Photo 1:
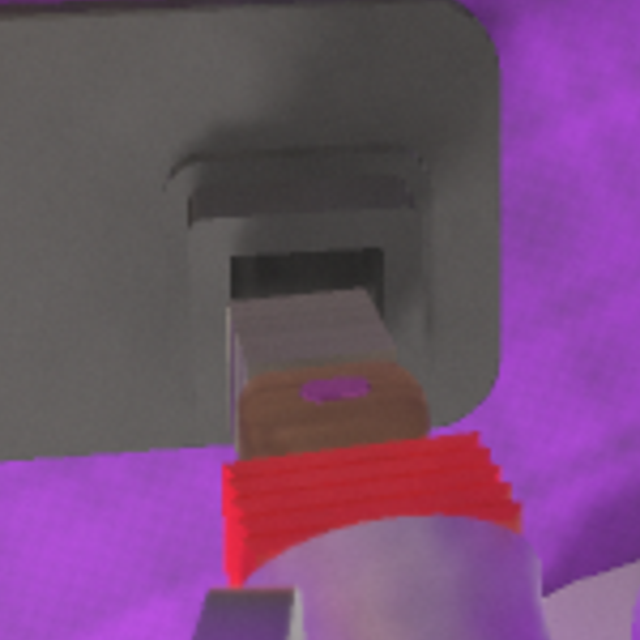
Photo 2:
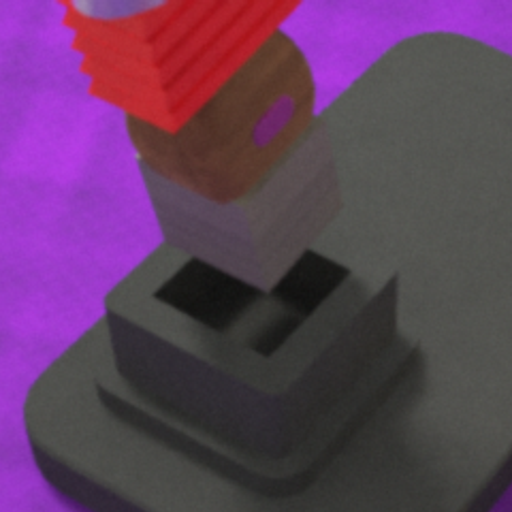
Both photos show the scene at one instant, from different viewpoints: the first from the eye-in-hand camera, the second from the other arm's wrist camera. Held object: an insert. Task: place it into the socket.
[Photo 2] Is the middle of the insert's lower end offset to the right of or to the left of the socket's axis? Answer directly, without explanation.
Right
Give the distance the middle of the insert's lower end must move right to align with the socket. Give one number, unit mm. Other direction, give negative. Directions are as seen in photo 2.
-0.6
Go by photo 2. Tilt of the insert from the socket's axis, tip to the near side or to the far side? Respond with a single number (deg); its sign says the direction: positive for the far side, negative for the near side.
3.1
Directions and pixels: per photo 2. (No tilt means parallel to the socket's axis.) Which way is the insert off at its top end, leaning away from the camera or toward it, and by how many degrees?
Toward the camera, 3.1°
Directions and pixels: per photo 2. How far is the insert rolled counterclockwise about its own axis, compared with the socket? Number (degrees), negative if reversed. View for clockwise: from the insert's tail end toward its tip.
-0.8
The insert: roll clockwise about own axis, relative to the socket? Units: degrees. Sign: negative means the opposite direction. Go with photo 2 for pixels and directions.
0.8
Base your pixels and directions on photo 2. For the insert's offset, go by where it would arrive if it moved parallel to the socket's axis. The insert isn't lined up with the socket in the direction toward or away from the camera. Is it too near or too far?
Too far
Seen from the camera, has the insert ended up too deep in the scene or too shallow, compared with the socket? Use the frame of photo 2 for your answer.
Too deep
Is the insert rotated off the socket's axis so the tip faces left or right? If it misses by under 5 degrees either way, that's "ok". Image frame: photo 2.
Right
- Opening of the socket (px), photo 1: [309, 323]
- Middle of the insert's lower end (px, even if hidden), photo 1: [295, 355]
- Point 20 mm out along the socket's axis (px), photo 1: [328, 440]
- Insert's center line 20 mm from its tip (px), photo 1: [352, 498]
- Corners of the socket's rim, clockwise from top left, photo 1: [229, 256], [382, 247], [385, 388], [235, 399]
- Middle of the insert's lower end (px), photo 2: [255, 228]
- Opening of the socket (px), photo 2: [253, 283]
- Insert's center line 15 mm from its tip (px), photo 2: [218, 95]
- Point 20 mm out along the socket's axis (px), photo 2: [236, 98]
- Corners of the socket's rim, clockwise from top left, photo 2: [151, 295], [238, 213], [352, 271], [268, 358]
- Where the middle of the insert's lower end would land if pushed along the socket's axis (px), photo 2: [259, 271]
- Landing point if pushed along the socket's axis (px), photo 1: [291, 328]
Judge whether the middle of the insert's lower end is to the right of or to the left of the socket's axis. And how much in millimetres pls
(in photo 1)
1.4 mm left
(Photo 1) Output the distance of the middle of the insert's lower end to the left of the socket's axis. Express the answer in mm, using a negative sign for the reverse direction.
1.4
